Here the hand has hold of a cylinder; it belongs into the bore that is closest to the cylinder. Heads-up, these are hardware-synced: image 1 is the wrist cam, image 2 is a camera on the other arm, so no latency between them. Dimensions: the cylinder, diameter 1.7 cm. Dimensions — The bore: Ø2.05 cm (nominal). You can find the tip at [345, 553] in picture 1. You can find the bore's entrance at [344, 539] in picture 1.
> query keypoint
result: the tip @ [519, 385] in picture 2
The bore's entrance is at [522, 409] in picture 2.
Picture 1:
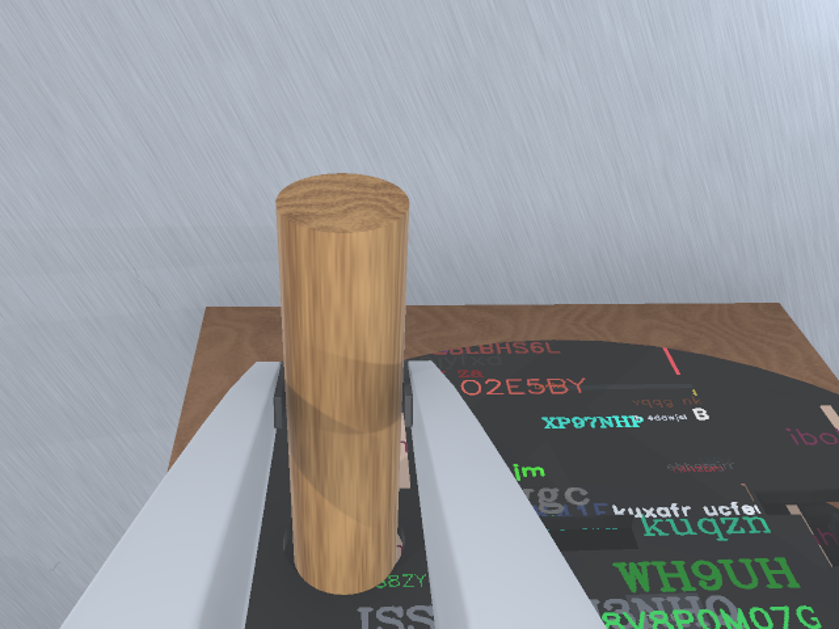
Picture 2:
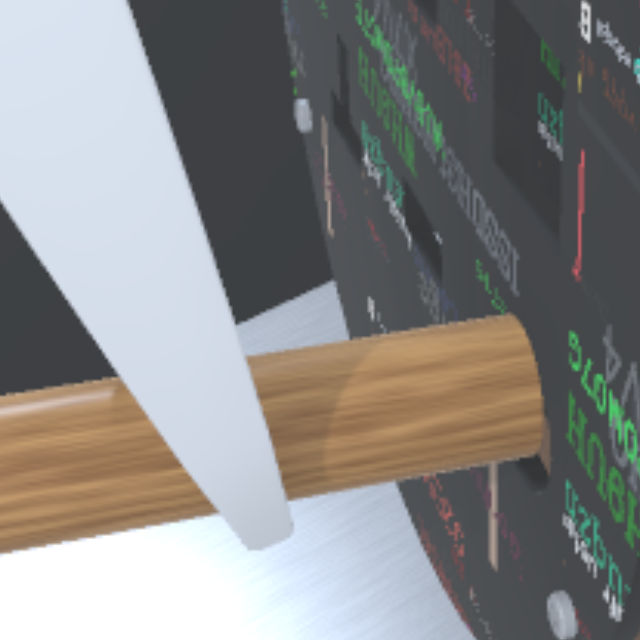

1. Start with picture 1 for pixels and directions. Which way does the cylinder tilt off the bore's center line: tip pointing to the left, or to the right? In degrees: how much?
0 degrees
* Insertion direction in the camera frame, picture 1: [-0.04, 0.85, 0.53]
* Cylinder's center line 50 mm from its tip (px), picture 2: [87, 459]
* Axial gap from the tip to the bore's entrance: 0.0003 m
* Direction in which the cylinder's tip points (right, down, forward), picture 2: [0.94, -0.16, 0.30]
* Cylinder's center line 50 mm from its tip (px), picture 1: [343, 299]
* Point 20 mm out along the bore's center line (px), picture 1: [343, 448]
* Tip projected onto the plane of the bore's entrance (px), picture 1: [345, 554]
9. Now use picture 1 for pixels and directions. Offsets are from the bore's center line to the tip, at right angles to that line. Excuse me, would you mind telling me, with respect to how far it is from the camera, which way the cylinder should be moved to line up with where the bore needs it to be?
Farther from the camera
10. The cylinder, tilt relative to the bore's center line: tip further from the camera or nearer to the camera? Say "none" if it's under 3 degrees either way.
none
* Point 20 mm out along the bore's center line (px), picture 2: [358, 441]
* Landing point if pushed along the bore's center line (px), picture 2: [522, 384]
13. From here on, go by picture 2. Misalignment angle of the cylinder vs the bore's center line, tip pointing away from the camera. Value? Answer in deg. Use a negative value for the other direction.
+1
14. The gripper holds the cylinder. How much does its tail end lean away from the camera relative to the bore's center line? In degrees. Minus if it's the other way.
-1
